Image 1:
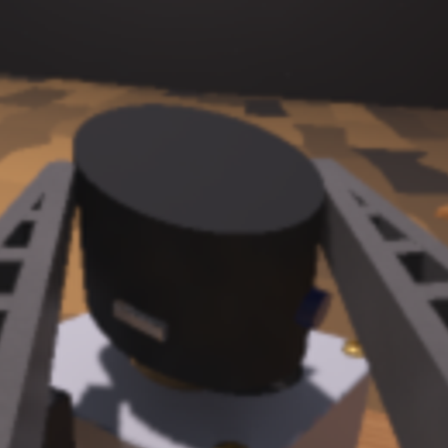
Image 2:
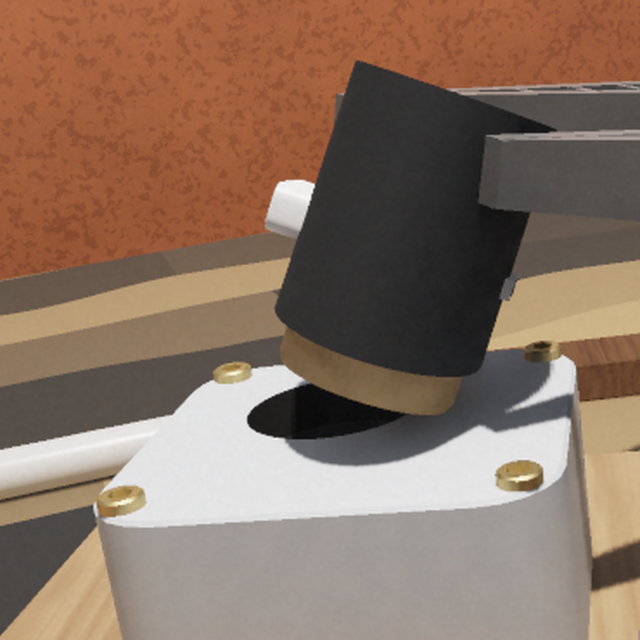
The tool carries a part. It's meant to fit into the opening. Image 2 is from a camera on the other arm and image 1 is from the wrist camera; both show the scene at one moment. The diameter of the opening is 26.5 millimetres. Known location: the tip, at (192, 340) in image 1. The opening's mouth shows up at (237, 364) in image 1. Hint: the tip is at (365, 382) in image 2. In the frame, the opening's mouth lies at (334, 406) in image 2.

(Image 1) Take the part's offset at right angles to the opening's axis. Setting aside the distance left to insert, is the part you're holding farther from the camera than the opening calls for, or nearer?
Nearer

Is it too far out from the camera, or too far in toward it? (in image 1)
Too far in toward the camera, 2.7 mm.

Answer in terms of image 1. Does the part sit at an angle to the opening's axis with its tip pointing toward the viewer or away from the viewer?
Away

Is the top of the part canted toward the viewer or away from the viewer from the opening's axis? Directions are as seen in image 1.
Toward

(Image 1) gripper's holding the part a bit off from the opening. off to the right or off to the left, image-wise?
to the left

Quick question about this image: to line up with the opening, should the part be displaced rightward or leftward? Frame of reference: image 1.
It should be displaced rightward.

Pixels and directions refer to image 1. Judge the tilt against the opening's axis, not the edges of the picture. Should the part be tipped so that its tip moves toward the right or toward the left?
Its tip should move toward the left.

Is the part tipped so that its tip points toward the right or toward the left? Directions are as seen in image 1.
Its tip points toward the right.
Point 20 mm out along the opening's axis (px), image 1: (248, 271)
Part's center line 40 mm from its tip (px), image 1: (193, 178)
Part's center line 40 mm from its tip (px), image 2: (451, 118)
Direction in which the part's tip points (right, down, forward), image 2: [-0.32, 0.94, 0.15]
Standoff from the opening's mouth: 5.7 mm
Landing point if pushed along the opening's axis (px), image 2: (370, 419)
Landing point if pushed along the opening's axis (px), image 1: (189, 366)

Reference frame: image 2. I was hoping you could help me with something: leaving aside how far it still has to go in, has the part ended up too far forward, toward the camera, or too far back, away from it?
forward

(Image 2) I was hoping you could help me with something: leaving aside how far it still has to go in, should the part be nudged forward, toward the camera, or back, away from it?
back
